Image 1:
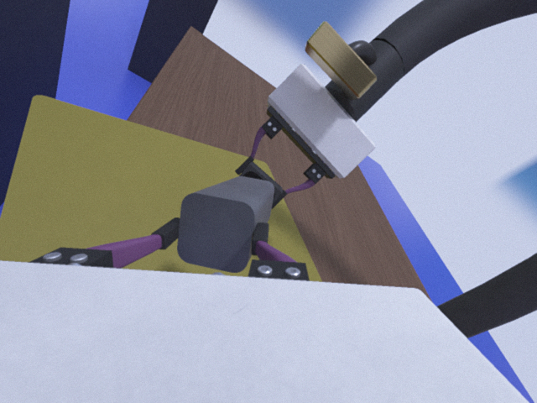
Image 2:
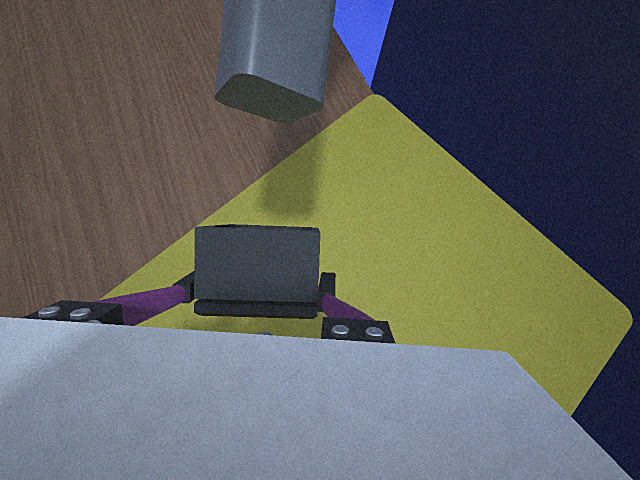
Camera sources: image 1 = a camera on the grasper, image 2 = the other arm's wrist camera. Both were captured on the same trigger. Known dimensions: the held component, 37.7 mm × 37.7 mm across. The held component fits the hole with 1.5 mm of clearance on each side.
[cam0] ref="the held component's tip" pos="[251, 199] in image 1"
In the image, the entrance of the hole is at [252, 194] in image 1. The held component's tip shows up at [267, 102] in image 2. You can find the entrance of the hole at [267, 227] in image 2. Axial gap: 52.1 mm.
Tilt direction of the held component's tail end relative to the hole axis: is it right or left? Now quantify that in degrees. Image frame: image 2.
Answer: 5° right

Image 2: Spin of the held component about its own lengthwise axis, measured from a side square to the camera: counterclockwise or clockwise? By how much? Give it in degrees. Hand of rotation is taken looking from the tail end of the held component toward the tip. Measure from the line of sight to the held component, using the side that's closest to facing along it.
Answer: 21° counterclockwise
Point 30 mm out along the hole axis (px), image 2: [269, 160]
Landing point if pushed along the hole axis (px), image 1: [256, 189]
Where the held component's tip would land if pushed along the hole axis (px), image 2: [264, 227]

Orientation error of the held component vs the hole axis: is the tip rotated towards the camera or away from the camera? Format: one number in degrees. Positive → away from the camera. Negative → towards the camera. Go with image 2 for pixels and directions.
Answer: -1
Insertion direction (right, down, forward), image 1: [0.04, -0.22, 0.97]

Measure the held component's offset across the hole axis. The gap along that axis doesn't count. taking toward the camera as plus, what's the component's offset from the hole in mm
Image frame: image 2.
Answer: +7.2 mm

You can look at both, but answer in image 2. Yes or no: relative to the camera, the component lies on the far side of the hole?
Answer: No
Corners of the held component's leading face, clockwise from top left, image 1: [233, 174], [275, 182], [268, 224], [227, 216]
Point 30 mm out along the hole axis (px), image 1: [248, 200]

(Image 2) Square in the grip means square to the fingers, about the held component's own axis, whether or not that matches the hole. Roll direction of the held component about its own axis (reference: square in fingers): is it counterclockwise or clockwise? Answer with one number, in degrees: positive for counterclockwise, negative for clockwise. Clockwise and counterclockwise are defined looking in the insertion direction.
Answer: -7
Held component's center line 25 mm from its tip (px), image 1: [245, 205]

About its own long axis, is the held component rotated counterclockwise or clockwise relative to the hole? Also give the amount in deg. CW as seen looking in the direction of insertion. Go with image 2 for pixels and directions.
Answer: 32° counterclockwise

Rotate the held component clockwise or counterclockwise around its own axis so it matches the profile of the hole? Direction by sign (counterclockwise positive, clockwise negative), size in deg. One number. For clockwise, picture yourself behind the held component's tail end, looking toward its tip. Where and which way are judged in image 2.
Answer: -32
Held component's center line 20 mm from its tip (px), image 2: [273, 54]

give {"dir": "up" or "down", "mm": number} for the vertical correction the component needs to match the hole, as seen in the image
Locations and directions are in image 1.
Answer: {"dir": "down", "mm": 5.4}

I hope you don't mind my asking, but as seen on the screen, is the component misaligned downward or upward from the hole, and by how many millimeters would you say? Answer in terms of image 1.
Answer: Upward, 5.4 mm
